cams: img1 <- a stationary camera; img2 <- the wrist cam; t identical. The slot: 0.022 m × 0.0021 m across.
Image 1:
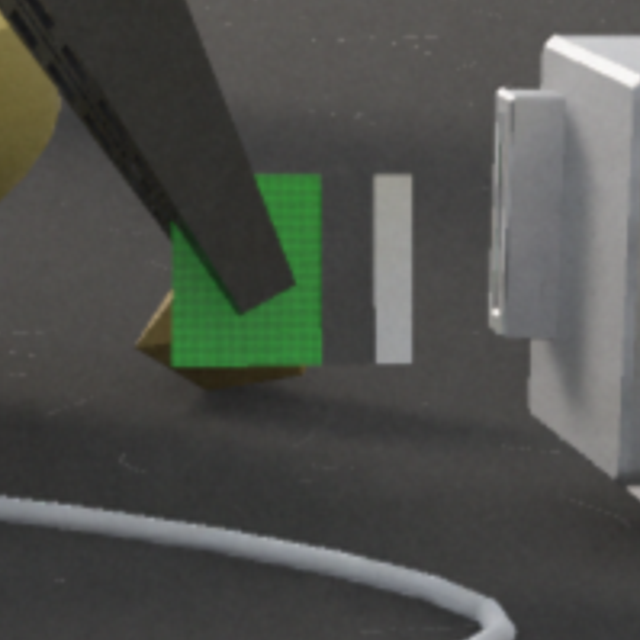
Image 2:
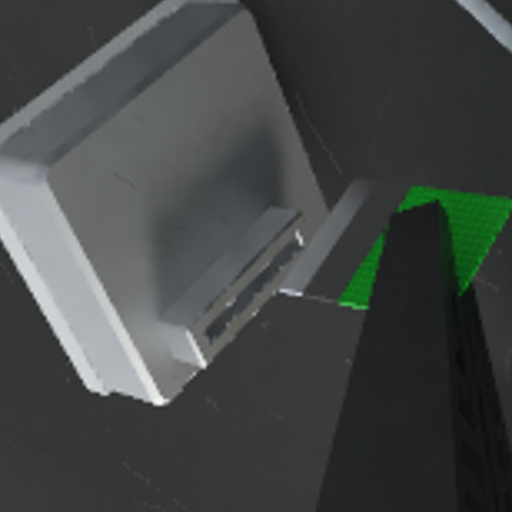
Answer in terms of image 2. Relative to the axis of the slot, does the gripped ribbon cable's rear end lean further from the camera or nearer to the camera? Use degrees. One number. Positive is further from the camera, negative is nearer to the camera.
0
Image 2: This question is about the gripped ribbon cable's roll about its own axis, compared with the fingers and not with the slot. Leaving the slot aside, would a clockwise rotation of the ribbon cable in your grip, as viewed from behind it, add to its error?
Yes
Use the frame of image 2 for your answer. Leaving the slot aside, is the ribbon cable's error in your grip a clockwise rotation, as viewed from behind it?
Yes
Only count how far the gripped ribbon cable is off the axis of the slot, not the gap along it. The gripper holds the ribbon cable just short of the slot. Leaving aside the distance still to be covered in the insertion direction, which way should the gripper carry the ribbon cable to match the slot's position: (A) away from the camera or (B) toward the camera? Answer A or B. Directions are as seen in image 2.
A
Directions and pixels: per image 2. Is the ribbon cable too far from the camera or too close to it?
Too close to the camera, by 2 mm.
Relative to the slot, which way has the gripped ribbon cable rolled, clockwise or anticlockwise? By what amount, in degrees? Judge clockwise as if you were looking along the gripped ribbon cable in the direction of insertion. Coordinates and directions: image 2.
Anticlockwise, 10°
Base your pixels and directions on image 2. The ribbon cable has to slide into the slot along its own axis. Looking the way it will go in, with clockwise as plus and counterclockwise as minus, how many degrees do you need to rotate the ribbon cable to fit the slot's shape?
+10°
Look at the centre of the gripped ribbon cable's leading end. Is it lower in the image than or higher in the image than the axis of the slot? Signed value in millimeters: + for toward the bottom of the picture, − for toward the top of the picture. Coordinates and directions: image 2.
-9
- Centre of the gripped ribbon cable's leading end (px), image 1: (410, 268)
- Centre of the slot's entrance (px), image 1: (499, 213)
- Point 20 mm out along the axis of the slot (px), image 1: (322, 213)
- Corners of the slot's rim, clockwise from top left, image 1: (500, 114), (505, 117), (497, 312), (493, 309)
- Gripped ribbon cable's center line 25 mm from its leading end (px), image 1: (182, 270)
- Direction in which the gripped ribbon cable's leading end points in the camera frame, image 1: [0.95, 0.01, 0.31]
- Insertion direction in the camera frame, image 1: [0.95, 0.02, 0.31]
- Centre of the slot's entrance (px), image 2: (255, 286)
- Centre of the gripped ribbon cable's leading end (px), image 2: (319, 233)
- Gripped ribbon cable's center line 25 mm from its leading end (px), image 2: (472, 259)
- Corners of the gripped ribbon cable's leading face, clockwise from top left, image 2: (354, 178), (356, 181), (281, 290), (279, 287)
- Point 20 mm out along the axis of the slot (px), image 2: (364, 310)
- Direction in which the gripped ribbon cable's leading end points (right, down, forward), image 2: [-0.78, -0.11, 0.61]
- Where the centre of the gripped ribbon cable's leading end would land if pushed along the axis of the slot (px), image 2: (257, 222)
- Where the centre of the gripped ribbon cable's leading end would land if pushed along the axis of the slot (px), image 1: (514, 268)
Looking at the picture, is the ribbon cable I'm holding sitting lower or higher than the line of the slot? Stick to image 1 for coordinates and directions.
lower
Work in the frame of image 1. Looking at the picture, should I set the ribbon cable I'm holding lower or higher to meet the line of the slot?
higher
